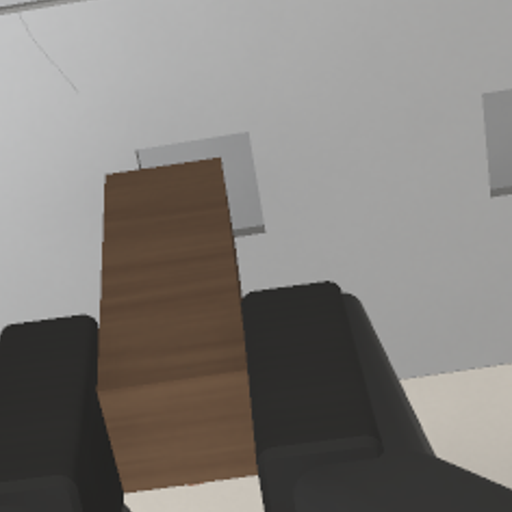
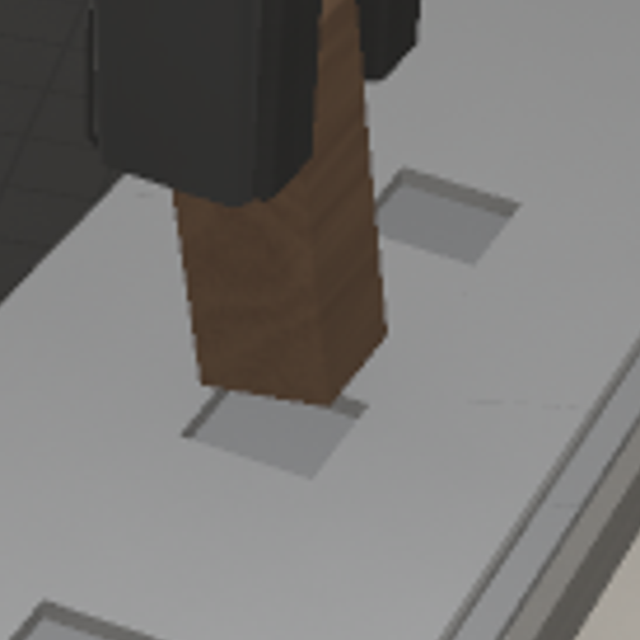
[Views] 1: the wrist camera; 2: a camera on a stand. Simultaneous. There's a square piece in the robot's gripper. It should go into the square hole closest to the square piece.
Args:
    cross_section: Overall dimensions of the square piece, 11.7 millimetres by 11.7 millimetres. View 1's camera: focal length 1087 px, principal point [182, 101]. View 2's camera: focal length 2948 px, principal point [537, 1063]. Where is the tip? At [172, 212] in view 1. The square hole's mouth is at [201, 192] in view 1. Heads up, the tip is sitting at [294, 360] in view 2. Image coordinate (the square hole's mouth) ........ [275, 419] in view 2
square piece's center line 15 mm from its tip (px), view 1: [177, 310]
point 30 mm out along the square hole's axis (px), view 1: [207, 353]
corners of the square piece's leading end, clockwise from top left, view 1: [105, 174], [220, 157], [235, 248], [125, 264]
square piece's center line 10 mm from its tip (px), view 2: [281, 249]
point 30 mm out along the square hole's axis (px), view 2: [295, 87]
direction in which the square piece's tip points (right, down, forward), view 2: [0.05, 0.71, 0.70]
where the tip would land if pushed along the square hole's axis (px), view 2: [292, 401]
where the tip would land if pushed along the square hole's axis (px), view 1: [172, 195]

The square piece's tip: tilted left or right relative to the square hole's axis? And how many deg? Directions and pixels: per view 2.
9° right

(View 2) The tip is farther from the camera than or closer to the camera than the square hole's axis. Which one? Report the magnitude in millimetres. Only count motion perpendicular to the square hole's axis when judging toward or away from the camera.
2.8 mm farther

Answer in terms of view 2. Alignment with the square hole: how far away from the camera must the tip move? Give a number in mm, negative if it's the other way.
-2.8

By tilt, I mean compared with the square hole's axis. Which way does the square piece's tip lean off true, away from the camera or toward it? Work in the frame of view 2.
Toward

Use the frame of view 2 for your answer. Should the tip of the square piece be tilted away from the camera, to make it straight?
Yes

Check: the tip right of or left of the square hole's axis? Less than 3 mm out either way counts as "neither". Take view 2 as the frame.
neither

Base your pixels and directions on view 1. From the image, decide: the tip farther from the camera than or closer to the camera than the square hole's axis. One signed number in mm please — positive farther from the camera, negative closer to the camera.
0.4
